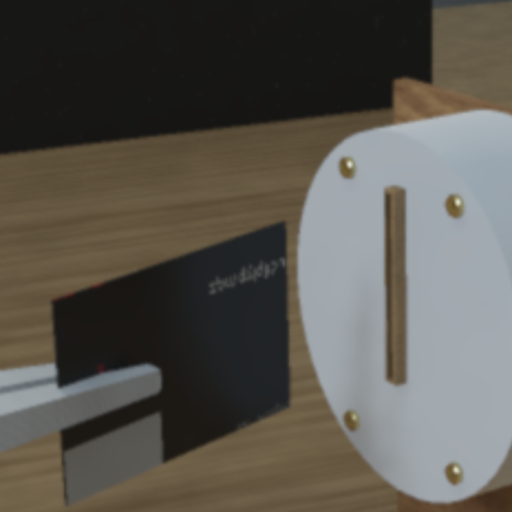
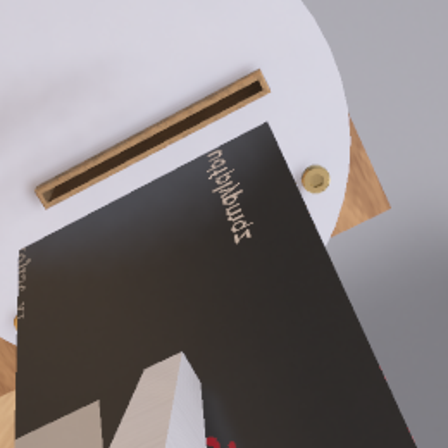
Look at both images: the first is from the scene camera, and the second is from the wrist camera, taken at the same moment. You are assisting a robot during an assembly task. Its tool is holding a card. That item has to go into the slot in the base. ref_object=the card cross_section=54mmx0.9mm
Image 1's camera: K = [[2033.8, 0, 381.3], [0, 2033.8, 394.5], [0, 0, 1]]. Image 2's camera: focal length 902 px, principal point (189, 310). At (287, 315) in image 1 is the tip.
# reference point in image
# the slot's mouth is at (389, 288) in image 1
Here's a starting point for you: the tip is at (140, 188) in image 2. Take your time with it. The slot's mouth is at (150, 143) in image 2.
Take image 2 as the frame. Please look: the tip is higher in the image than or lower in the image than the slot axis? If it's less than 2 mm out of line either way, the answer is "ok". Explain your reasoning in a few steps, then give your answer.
Tip at (140, 188), slot at (150, 143)
Gap along the axis ≈ 34.8 mm
Pushed straight in, it lands at (148, 145)
Its miss has a component of 2.7 px down in the image
Scale that way ≈ 4.39 px/mm
Offset = 2.7 / 4.39 = 0.6 mm
Answer: ok
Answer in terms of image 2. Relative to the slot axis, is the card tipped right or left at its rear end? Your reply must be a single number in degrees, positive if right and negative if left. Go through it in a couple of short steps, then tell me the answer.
Tip at (140, 188)
30 mm back along its center line: (157, 280)
If it were straight, that would be at (131, 240)
The difference has a component of 25.1 px right
At about 6.16 px/mm, that's 25.1 / 6.16 = 4.1 mm
Its rear end leans asin(4.1 / 30) = 8° that way, so its tip points left
Answer: 8
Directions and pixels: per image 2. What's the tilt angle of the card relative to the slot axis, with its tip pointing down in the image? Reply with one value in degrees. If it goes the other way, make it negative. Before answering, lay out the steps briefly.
Tip at (140, 188)
30 mm back along its center line: (157, 280)
If it were straight, that would be at (131, 240)
The difference has a component of 42.2 px down in the image
At about 5.78 px/mm, that's 42.2 / 5.78 = 7.3 mm
Its rear end leans asin(7.3 / 30) = 14° that way, so its tip points up in the image
Answer: -14
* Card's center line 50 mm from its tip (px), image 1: (161, 365)
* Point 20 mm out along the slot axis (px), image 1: (331, 302)
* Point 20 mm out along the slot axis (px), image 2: (146, 165)
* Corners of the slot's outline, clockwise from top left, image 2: (41, 193), (258, 79), (263, 90), (47, 203)
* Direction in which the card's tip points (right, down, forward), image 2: [-0.14, -0.61, 0.78]
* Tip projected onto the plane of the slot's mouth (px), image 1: (389, 290)
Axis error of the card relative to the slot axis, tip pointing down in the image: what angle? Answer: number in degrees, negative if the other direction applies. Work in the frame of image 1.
-6
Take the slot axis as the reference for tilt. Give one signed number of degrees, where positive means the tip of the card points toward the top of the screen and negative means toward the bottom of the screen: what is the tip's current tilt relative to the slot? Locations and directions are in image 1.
6
